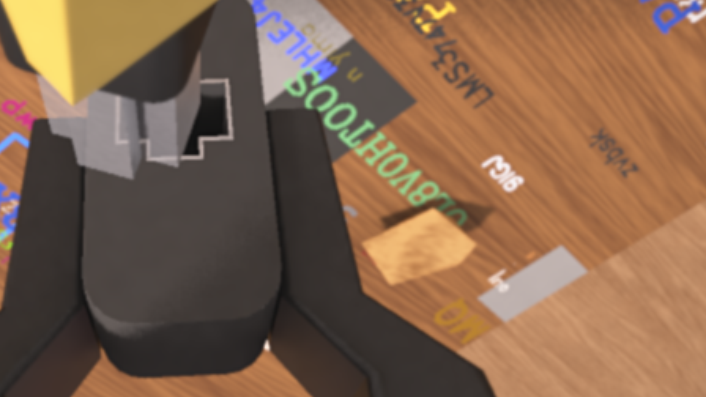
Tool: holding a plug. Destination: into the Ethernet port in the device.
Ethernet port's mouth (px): (173, 110)
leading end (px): (127, 119)
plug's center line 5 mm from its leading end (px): (123, 90)
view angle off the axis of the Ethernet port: 30°
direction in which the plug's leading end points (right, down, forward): [-0.01, 0.57, 0.82]
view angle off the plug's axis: 30°
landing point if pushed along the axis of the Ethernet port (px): (136, 197)
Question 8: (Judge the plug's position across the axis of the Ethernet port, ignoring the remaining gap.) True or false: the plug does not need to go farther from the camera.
False
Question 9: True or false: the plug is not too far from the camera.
True
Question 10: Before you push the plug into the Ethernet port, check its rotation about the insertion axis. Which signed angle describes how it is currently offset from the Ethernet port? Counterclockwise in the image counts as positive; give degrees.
-19°
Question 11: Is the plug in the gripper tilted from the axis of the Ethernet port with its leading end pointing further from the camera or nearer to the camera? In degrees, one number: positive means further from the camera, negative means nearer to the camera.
0
